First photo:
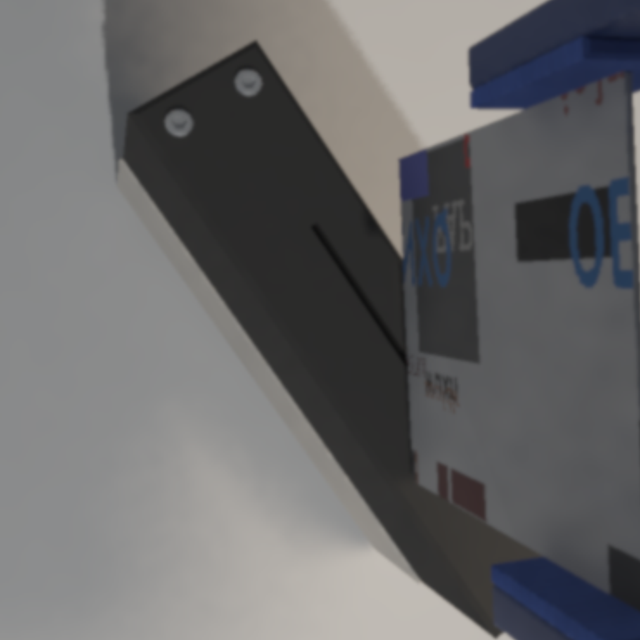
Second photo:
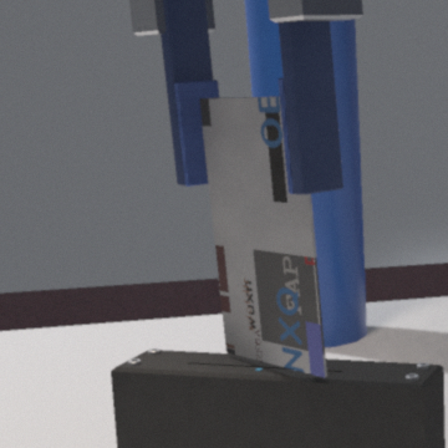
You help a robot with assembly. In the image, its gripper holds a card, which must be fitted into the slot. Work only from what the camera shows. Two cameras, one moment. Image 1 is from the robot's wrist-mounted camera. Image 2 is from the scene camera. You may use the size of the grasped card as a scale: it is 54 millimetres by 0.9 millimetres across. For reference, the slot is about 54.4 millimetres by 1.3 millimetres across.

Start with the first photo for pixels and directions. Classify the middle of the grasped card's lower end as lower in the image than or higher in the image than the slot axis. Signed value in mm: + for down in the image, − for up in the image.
-6.6
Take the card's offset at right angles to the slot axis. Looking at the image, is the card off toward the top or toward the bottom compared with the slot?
It's off toward the top of the image.
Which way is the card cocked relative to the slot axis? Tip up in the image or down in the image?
up
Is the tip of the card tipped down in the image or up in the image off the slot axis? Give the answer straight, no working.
up
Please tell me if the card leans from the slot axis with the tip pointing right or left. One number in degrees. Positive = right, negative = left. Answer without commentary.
-1
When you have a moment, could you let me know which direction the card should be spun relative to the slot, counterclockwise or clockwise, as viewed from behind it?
Counterclockwise
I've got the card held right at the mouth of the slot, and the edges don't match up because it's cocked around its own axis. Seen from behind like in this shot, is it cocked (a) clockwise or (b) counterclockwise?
a
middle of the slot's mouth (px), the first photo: (405, 359)
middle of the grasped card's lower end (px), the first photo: (408, 320)
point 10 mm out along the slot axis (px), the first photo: (420, 360)
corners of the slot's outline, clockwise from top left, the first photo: (313, 231), (320, 227), (492, 480), (486, 485)
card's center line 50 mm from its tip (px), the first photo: (512, 330)
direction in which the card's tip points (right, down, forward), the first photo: [-0.40, 0.01, 0.92]
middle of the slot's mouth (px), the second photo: (263, 367)
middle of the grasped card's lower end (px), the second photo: (274, 364)
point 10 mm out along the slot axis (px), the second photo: (261, 337)
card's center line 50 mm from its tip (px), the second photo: (259, 212)
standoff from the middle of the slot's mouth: 2.3 mm
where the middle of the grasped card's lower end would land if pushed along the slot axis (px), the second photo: (274, 371)
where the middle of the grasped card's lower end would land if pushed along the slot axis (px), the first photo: (404, 320)
